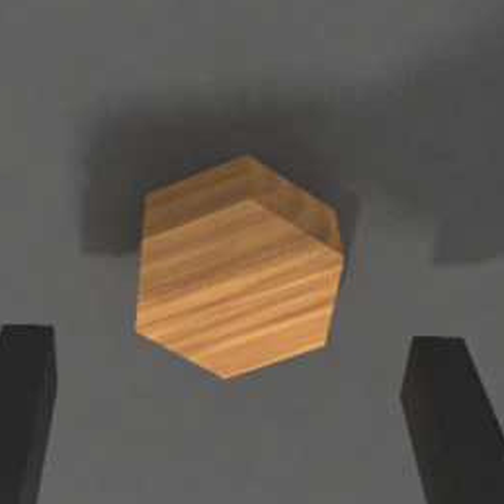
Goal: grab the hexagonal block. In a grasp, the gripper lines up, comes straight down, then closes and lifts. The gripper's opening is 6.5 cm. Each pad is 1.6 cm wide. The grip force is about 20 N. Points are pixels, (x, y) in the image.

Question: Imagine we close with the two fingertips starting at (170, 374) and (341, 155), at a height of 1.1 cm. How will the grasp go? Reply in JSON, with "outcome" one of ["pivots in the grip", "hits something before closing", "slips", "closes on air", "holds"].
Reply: {"outcome": "holds"}
